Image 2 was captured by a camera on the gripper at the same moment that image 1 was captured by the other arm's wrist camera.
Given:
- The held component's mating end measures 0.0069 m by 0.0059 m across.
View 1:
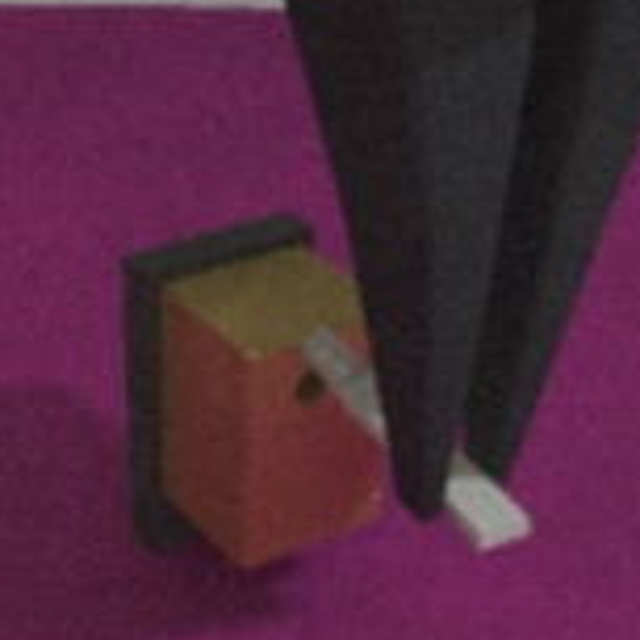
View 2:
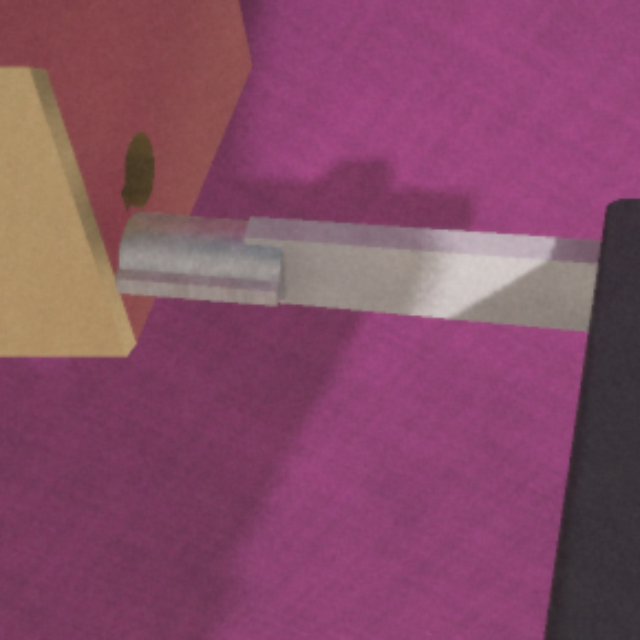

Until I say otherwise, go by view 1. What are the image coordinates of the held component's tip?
[317, 347]
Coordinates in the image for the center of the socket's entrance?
[310, 388]
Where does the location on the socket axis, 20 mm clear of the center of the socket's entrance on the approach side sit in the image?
[383, 446]
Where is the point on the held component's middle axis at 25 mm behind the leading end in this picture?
[396, 425]
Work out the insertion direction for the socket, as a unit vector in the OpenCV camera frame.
[-0.55, -0.58, 0.60]
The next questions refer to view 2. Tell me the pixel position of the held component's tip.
[131, 249]
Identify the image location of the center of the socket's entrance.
[140, 170]
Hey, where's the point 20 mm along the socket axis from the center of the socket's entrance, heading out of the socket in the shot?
[369, 166]
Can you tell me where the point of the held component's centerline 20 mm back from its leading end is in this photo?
[382, 269]
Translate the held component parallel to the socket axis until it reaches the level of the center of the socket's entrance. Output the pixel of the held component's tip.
[105, 249]
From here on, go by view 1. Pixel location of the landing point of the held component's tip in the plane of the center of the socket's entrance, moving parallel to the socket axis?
[309, 341]
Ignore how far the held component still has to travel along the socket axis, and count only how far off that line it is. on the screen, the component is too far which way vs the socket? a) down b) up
b
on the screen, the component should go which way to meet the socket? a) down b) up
a
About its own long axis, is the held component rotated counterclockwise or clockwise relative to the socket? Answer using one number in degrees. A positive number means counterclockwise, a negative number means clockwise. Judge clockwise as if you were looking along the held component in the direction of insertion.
1
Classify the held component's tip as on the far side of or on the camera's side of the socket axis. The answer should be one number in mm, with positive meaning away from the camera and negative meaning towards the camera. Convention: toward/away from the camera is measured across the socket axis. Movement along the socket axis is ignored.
-7.0
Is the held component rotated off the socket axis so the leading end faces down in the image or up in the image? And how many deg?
5° up
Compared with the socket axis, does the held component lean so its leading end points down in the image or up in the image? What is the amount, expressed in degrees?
5° up
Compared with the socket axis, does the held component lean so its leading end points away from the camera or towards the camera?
away
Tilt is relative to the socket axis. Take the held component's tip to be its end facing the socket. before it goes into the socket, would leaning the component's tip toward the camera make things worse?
no
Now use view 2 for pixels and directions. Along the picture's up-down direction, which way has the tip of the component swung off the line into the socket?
Upward
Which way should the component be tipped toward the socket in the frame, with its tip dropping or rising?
dropping
